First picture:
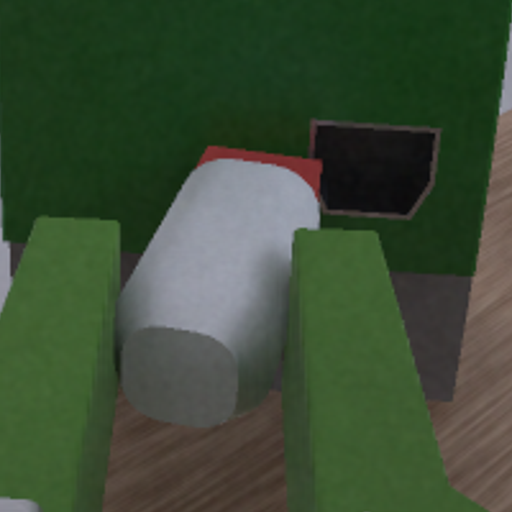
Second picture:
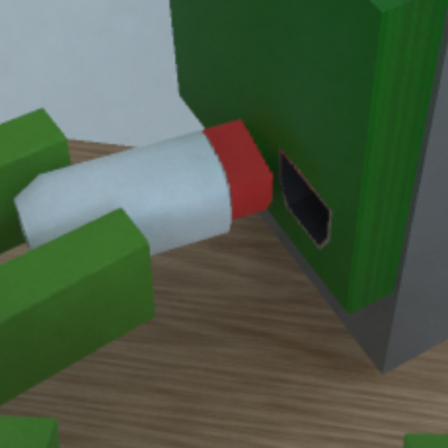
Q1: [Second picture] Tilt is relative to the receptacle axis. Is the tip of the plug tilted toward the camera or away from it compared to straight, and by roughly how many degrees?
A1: Toward the camera, 3°

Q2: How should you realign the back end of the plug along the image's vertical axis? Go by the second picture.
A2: Tilt it down

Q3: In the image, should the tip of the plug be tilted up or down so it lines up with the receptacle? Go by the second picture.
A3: up

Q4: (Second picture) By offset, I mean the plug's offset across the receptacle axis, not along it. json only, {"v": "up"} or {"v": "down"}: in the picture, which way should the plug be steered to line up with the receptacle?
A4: {"v": "down"}

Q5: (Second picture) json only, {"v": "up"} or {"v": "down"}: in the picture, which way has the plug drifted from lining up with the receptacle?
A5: {"v": "up"}

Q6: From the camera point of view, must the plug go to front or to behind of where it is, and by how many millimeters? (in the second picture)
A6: To front, 12 mm

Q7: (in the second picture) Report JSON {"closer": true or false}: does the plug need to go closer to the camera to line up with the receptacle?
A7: {"closer": true}

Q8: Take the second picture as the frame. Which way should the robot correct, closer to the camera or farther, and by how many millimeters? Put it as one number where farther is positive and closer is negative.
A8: -12 mm
